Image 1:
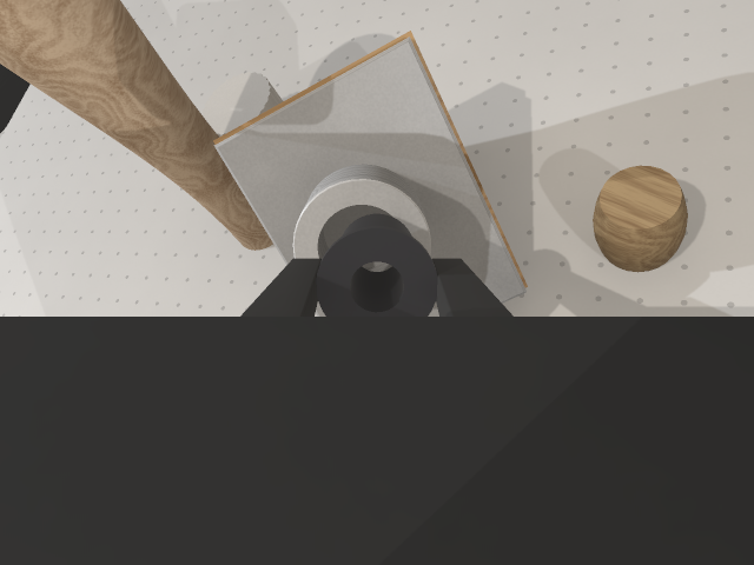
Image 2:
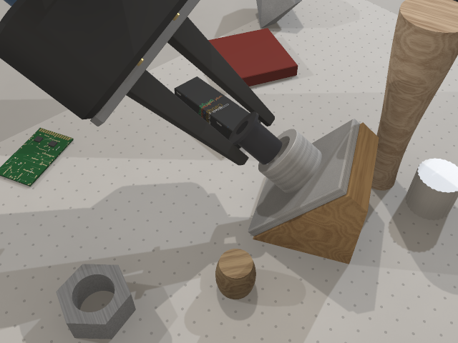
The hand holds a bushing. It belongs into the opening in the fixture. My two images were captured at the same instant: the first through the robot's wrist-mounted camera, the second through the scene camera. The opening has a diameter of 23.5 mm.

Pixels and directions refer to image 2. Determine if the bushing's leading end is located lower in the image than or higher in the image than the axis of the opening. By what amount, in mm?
Lower, 3.6 mm
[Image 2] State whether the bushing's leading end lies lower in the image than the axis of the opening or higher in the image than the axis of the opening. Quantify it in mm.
Lower, 3.6 mm
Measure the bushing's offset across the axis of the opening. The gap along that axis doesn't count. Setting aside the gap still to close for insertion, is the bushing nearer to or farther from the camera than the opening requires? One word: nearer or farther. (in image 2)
nearer
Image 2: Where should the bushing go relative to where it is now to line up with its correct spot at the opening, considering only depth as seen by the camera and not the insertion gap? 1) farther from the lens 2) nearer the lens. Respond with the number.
1
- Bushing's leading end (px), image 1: (377, 250)
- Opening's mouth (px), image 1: (362, 248)
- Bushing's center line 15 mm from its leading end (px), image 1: (377, 269)
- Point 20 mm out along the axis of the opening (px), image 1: (360, 274)
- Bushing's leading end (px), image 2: (271, 152)
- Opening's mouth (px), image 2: (276, 150)
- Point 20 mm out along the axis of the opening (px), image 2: (254, 131)
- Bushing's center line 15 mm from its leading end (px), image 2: (255, 138)
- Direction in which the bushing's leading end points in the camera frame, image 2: [0.74, 0.60, 0.32]
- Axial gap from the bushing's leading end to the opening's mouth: 2.1 mm
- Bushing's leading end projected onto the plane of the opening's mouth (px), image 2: (273, 154)
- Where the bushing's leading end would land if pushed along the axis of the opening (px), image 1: (377, 248)
